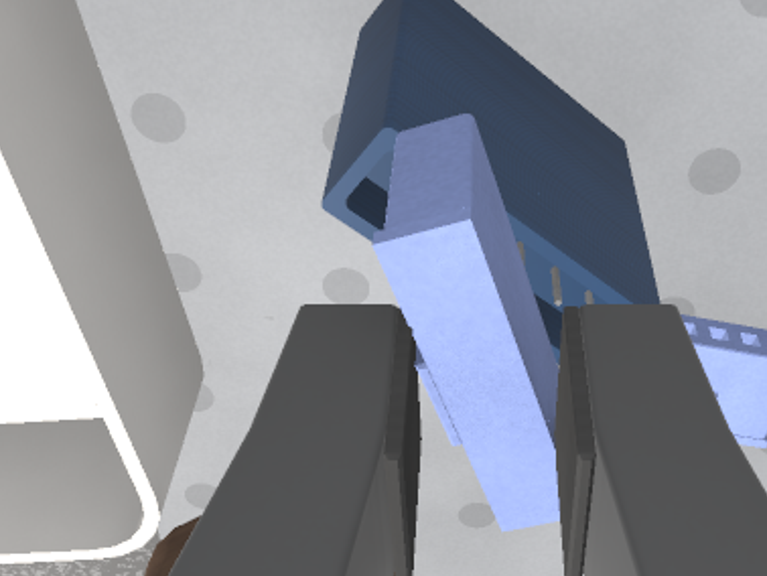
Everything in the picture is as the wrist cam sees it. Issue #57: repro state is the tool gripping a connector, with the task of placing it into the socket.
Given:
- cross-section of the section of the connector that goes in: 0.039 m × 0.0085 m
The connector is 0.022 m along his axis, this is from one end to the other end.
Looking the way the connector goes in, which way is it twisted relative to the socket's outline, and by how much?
Clockwise, 33°

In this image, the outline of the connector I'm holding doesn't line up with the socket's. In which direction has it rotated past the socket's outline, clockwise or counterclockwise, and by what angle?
Clockwise, 33°.

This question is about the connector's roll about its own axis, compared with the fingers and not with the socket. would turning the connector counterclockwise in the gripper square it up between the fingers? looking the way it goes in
no

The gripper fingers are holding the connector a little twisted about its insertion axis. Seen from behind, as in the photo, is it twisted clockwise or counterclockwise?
Counterclockwise

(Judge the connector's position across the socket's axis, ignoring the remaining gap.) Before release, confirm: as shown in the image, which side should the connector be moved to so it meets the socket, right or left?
Right

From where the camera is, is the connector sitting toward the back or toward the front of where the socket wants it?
front

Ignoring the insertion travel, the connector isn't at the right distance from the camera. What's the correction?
Move it farther from the camera.

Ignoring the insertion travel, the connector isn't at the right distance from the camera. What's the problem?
It's too close to the camera.
